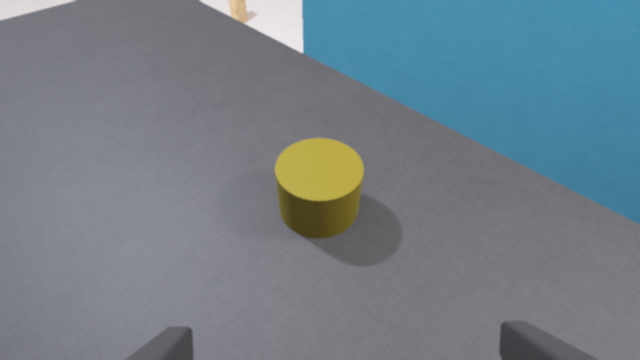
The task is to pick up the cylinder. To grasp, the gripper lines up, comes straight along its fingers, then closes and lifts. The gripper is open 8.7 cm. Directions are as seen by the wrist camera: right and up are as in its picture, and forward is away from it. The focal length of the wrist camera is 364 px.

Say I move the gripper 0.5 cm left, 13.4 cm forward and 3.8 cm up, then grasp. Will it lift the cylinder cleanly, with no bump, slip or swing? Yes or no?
No

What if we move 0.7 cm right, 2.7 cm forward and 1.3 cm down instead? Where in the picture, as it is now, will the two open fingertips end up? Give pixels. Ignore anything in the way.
[239, 346] and [481, 341]
